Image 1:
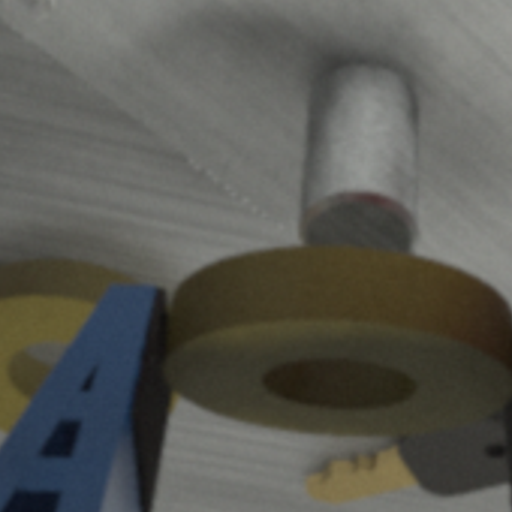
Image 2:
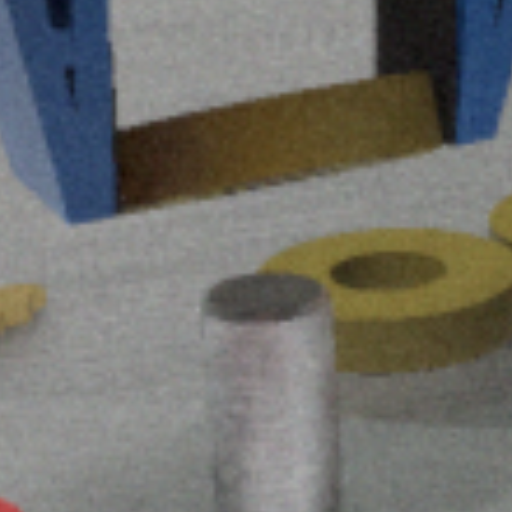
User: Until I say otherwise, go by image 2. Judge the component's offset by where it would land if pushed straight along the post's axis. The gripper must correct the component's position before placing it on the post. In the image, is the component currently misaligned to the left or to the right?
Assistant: To the right

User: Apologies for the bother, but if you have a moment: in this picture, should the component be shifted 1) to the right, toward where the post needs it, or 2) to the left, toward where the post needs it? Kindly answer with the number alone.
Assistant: 2

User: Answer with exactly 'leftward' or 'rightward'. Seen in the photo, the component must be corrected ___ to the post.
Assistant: leftward

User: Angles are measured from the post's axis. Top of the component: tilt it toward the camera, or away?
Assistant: Toward

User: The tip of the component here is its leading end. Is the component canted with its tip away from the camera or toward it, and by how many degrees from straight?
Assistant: Tip toward the camera, 19°

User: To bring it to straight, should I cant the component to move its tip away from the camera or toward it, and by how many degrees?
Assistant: Tip away from the camera, 19°

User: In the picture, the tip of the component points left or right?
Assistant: right
